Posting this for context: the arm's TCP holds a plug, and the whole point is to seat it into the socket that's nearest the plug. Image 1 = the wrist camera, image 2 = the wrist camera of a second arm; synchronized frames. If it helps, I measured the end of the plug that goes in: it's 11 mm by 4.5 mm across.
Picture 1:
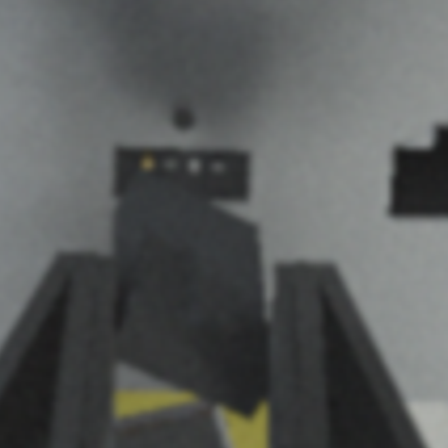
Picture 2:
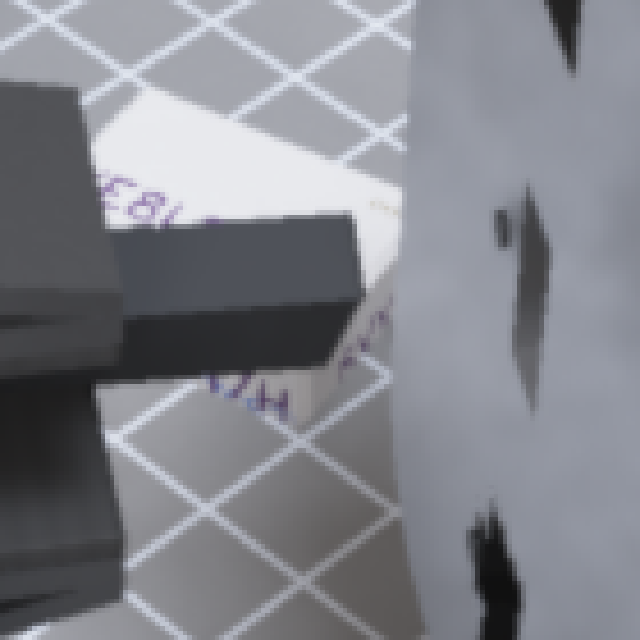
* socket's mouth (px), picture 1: (181, 174)
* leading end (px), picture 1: (185, 215)
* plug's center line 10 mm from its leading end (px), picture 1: (189, 287)
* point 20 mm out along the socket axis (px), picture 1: (177, 312)
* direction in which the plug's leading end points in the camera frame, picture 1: [-0.01, -0.38, 0.92]
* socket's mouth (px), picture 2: (530, 301)
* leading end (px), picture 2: (342, 290)
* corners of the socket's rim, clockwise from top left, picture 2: (526, 179), (551, 251), (534, 422), (510, 349)
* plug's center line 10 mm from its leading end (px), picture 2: (144, 306)
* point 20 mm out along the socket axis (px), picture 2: (134, 346)
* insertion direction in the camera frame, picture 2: [0.98, -0.09, 0.18]
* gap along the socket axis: 9.2 mm
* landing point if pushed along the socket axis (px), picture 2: (522, 270)
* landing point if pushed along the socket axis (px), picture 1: (187, 156)
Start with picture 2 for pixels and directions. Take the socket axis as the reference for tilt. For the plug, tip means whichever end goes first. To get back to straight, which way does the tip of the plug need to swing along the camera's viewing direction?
Toward the camera
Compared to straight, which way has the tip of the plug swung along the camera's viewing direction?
Away from the camera
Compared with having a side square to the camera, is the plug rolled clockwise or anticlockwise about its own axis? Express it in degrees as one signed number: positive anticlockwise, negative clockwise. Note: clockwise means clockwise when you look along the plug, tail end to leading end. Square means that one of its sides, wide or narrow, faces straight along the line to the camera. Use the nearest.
18
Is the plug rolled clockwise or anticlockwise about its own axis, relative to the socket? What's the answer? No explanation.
clockwise
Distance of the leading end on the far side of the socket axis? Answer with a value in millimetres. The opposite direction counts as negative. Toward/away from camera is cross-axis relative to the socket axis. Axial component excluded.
1.0
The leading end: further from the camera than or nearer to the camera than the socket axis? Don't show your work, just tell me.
further
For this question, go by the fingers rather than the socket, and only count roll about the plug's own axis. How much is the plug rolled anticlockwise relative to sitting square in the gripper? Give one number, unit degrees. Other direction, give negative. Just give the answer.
-28
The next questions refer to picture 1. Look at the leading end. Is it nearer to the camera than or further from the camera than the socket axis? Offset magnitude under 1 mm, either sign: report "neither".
nearer
